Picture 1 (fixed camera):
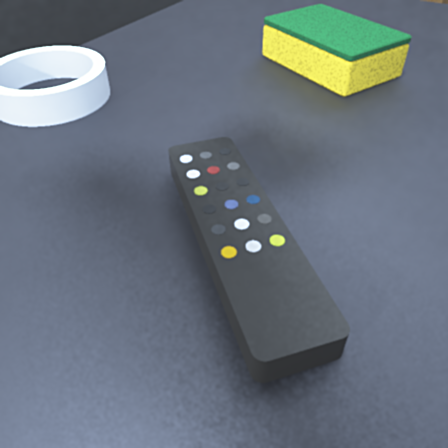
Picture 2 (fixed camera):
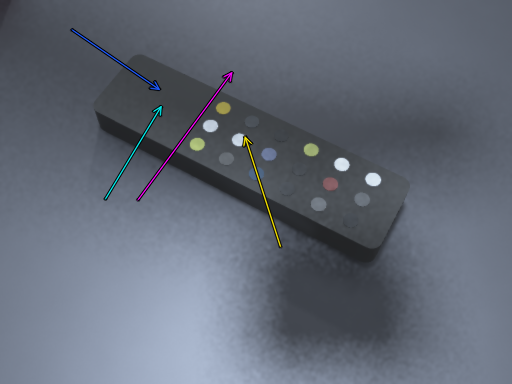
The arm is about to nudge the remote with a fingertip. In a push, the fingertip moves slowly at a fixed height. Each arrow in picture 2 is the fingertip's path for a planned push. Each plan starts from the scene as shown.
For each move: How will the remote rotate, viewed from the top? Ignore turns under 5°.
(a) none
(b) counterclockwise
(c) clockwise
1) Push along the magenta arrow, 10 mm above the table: c
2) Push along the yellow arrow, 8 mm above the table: b
